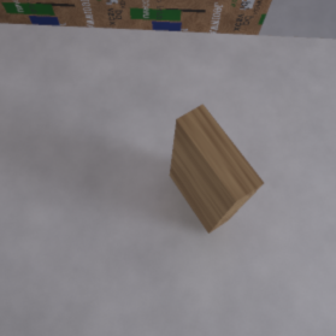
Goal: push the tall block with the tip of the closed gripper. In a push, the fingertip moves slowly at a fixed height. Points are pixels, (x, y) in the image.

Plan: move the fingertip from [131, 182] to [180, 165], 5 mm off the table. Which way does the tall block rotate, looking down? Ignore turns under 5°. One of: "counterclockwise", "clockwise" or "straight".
clockwise
